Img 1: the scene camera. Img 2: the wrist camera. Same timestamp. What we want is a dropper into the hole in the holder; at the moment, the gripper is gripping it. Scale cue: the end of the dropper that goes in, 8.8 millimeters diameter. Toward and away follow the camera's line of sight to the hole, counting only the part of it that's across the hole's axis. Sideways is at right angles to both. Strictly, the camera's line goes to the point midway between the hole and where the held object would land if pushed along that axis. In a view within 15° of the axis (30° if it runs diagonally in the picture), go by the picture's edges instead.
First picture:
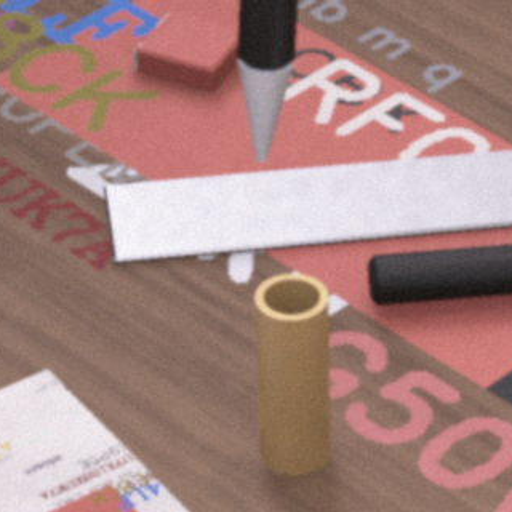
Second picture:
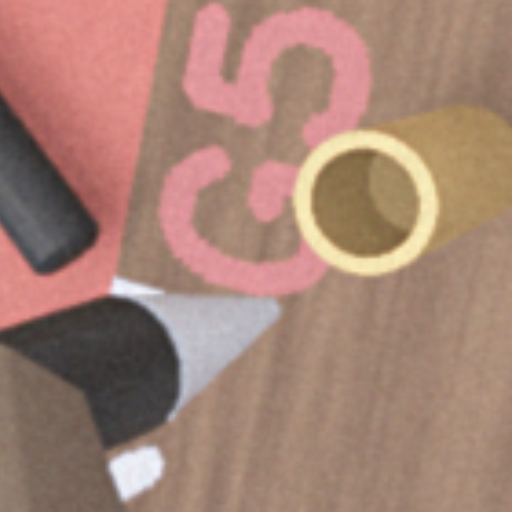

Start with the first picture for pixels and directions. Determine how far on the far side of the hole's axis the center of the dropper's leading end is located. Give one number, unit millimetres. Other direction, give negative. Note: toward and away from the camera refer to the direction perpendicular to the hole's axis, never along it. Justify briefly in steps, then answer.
The first picture: tip at (261,159), hole at (291,296)
The second picture: tip at (268,309), hole at (364,202)
Let g be the gap along the axis, d the offset away from the first picture's camera, and s the offset to the right in the first picture
s ≈ -4.3 mm
In the first picture it looks 21.7 mm out along the axis: 0.78 g + 0.63 d = 21.7
In the second picture it looks 8.9 mm out along the axis: 0.31 g + 0.93 d + 0.19 s = 8.9
Solving: g = 26.5 mm, d = 1.6 mm
Final answer: 1.6
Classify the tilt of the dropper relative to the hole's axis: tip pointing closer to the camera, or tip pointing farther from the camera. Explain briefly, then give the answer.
If it were straight, the dropper would be seen about 53° from end-on
It's seen about 64° from end-on
Its tail end leans 64 - 53 = 11° farther from the camera, so its tip points closer to the camera
Final answer: closer
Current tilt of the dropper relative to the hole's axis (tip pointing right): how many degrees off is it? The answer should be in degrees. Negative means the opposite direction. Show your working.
Tip at (261,159)
20 mm back along its center line: (266,43)
If it were straight, that would be at (258,55)
The difference has a component of 8.7 px right
At about 6.48 px/mm, that's 8.7 / 6.48 = 1.3 mm
Its tail end leans asin(1.3 / 20) = 4° that way, so its tip points left
Final answer: -4
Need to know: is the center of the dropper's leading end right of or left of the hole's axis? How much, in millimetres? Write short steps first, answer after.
Tip at (261,159), hole at (291,296)
Gap along the axis ≈ 26.6 mm
Pushed straight in, it lands at (264,291)
Its miss has a component of 26.7 px left
Scale that way ≈ 6.16 px/mm
Offset = 26.7 / 6.16 = 4.3 mm
Final answer: 4.3 mm left
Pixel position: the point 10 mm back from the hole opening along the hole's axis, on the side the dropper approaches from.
(290,248)
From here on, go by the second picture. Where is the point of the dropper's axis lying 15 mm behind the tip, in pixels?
(147,355)
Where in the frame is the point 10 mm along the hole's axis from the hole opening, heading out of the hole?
(326,217)
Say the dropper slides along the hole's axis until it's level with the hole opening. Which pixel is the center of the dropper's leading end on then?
(378,256)
